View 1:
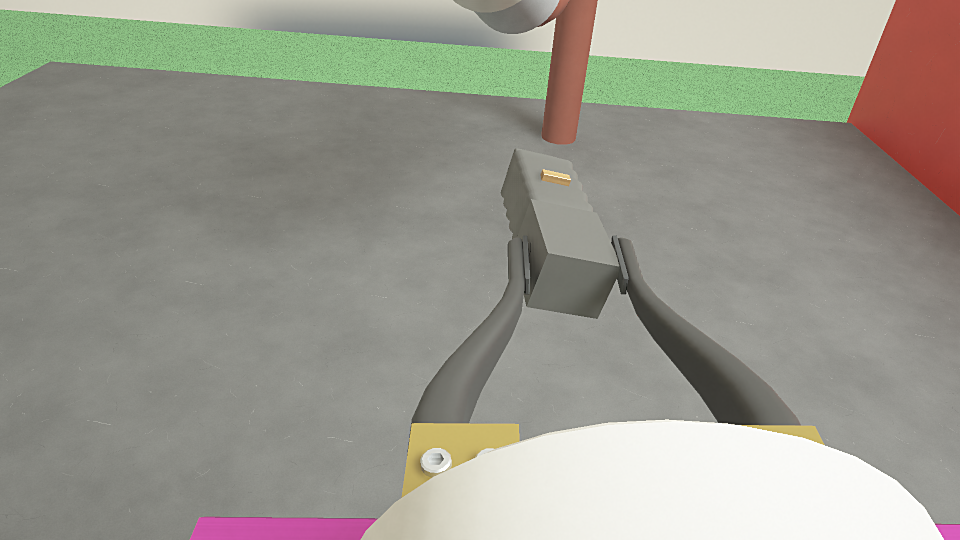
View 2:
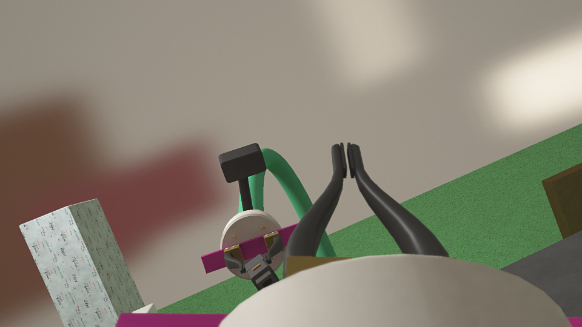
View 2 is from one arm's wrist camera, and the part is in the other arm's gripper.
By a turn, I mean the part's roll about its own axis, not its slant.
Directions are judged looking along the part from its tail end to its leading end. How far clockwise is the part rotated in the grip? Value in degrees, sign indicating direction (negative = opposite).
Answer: +17
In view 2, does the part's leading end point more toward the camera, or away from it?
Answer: Toward
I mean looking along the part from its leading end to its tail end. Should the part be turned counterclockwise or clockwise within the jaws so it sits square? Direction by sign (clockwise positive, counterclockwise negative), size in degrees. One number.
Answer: +17
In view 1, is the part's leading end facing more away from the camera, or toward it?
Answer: Away
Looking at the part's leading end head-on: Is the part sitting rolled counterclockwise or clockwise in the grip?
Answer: Counterclockwise
